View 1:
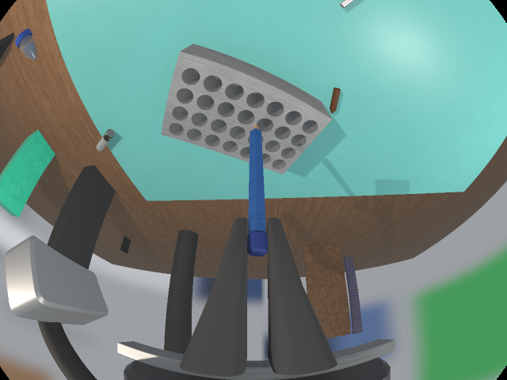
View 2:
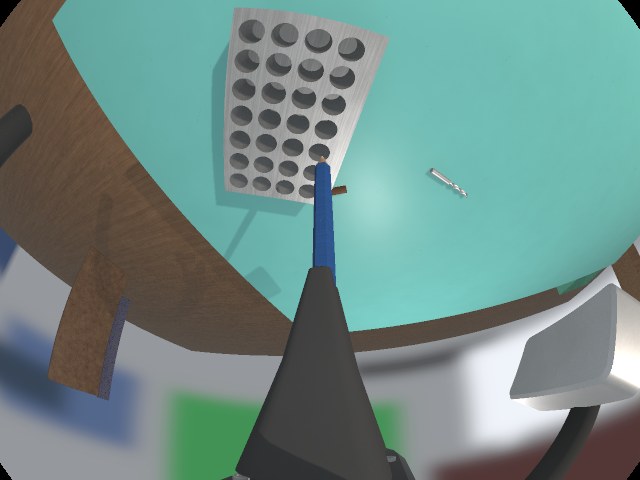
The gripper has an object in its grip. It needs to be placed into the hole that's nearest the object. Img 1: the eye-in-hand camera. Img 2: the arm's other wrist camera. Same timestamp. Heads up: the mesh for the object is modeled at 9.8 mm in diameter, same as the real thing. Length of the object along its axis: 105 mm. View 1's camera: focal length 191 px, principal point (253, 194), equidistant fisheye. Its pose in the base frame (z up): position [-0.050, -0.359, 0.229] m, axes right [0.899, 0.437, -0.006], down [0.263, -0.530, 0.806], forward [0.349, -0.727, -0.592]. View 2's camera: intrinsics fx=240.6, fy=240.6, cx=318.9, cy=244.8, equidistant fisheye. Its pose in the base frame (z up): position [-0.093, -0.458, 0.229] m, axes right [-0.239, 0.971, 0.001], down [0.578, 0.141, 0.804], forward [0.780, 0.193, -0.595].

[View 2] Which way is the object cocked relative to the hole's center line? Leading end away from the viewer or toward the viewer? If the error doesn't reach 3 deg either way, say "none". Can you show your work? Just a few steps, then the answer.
If it were straight, the object would be seen about 32° from end-on
It's seen about 33° from end-on
Its back end leans 33 - 32 = 1° away from the viewer, so its leading end points toward the viewer
Final answer: none
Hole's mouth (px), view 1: (255, 100)
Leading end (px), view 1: (255, 124)
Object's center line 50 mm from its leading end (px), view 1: (256, 167)
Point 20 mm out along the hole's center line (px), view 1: (255, 109)
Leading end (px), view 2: (322, 156)
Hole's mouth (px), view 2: (325, 129)
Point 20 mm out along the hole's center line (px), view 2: (326, 141)
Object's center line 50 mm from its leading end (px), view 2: (323, 211)
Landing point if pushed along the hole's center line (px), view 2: (321, 130)
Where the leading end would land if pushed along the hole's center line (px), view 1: (255, 103)
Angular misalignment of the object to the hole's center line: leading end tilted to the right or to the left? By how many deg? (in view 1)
0 deg
